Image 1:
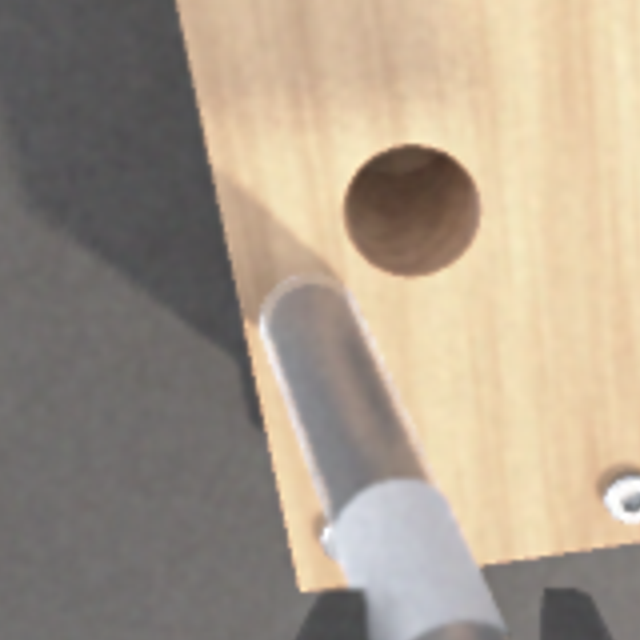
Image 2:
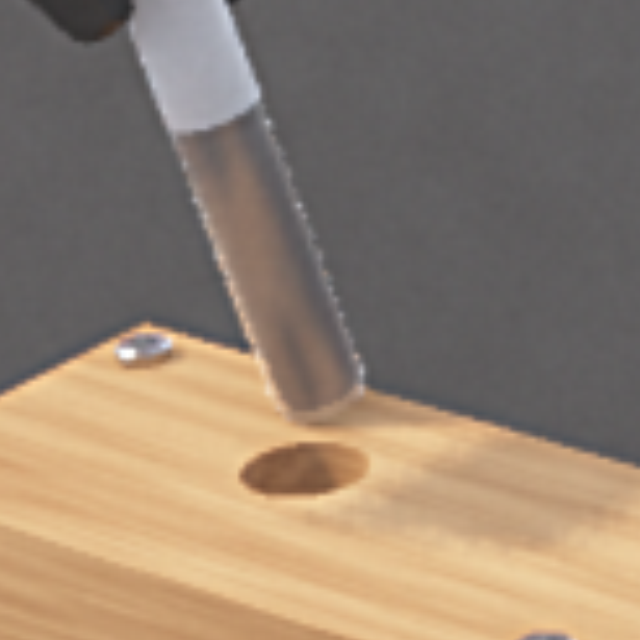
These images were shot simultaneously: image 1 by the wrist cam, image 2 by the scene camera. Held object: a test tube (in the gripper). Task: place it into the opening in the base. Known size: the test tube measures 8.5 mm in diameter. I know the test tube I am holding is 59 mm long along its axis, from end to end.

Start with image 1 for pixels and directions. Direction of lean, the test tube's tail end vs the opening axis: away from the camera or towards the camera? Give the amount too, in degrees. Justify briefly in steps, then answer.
Tip at (307, 313)
30 mm back along its center line: (395, 533)
If it were straight, that would be at (309, 493)
The difference has a component of 53.6 px away from the camera
At about 12.43 px/mm, that's 53.6 / 12.43 = 4.3 mm
Its tail end leans asin(4.3 / 30) = 8° that way, so its tip points towards the camera
=> Away, 8 degrees

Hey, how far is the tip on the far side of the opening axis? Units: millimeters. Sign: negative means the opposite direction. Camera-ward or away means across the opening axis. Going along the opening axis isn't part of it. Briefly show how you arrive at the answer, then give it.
Image 1: tip at (307, 313), opening at (412, 212)
Image 2: tip at (323, 400), opening at (305, 469)
Let g be the gap along the axis, d the offset away from image 1's camera, and s the offset to the right in image 1
s ≈ -9.4 mm
In image 1 it looks 6.7 mm out along the axis: 0.35 g + 0.93 d + 0.1 s = 6.7
In image 2 it looks 5.9 mm out along the axis: 0.91 g + 0.31 d - 0.26 s = 5.9
Solving: g = 1.1 mm, d = 7.8 mm
=> +7.8

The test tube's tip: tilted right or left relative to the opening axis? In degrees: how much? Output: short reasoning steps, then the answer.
Tip at (307, 313)
30 mm back along its center line: (395, 533)
If it were straight, that would be at (309, 493)
The difference has a component of 81.5 px right
At about 14.55 px/mm, that's 81.5 / 14.55 = 5.6 mm
Its tail end leans asin(5.6 / 30) = 11° that way, so its tip points left
=> Left, 11 degrees

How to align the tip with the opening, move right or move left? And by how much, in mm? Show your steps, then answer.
Tip at (307, 313), opening at (412, 212)
Gap along the axis ≈ 1.1 mm
Pushed straight in, it lands at (307, 308)
Its miss has a component of 113.2 px left
Scale that way ≈ 11.98 px/mm
Offset = 113.2 / 11.98 = 9.4 mm
=> Right, 9.4 mm
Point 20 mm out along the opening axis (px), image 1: (429, 310)
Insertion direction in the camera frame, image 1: [-0.10, -0.52, 0.85]
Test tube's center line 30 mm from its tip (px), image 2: (210, 103)
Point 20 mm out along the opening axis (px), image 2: (282, 256)
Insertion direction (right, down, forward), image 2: [0.09, 0.96, 0.28]
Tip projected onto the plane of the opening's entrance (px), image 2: (325, 411)
